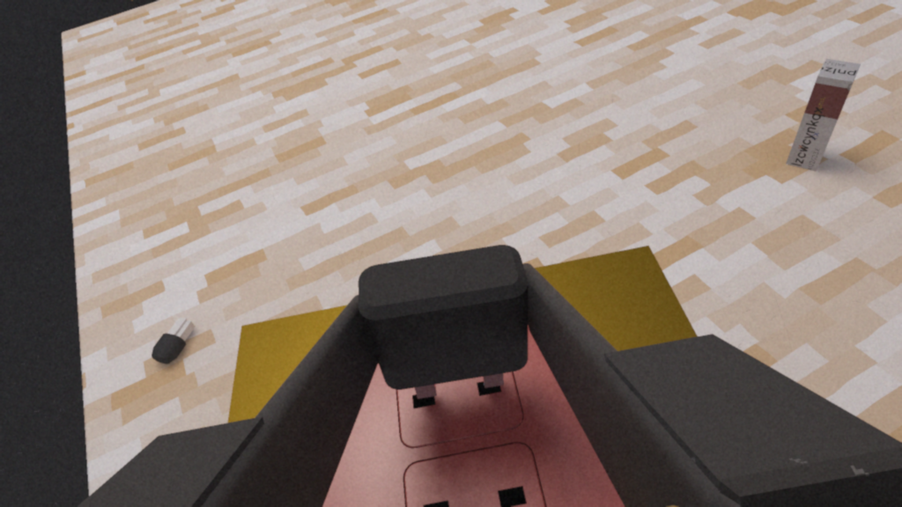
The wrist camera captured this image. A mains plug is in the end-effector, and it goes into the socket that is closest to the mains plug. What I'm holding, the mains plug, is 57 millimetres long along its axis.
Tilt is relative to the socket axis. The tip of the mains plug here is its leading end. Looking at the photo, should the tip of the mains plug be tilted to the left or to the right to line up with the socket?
To the right.
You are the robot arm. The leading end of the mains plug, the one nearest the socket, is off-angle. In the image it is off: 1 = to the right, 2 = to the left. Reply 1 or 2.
2
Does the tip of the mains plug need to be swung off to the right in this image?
Yes.
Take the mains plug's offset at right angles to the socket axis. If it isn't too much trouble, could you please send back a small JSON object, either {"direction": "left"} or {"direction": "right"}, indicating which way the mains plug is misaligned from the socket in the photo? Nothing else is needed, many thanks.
{"direction": "right"}
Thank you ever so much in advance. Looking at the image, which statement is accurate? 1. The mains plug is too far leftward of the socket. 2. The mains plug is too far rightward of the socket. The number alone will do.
2
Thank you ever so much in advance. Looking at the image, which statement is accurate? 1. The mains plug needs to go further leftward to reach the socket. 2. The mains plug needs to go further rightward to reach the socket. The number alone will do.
1
